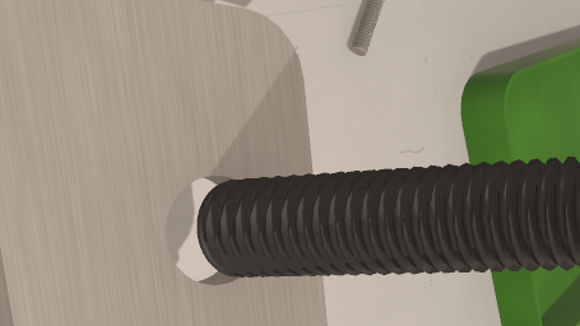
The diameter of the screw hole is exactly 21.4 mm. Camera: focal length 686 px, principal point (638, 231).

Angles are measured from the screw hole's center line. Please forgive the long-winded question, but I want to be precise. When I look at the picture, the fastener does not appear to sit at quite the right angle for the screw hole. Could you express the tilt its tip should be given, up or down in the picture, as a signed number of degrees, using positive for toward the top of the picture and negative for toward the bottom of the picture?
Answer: +4°
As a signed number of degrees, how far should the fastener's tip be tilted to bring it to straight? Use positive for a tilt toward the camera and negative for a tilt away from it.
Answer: -5°
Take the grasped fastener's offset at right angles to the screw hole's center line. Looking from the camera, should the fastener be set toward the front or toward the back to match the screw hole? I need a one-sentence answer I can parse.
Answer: It should be set toward the front.
